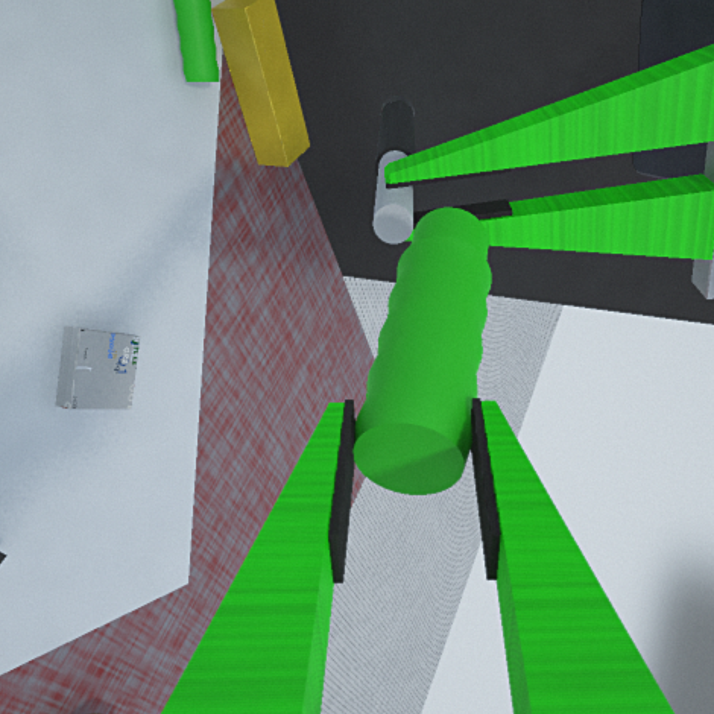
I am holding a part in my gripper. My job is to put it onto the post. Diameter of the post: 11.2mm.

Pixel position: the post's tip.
[393, 224]
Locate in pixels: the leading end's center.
[451, 240]
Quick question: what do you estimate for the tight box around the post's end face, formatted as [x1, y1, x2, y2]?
[373, 204, 413, 243]
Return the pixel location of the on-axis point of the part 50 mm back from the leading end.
[423, 382]
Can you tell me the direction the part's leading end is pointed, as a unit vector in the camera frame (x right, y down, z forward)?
[0.12, -0.74, 0.66]
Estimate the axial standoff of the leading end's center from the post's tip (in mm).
24.6 mm
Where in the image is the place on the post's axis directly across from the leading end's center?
[391, 260]
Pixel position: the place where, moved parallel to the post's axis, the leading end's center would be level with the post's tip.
[446, 206]
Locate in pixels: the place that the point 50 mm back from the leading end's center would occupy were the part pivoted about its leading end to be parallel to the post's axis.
[464, 343]
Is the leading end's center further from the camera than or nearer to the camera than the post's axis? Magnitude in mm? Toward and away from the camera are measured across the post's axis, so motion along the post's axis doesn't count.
nearer, 4.5 mm
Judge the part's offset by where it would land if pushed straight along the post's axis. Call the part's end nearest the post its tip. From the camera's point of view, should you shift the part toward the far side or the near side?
The far side
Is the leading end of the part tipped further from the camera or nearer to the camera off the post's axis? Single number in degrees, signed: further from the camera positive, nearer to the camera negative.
-11
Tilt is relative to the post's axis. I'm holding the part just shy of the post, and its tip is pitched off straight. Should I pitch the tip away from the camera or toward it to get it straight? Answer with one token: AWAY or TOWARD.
AWAY
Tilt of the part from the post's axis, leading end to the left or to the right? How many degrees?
right, 9°
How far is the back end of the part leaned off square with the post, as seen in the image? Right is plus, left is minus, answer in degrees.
-9°
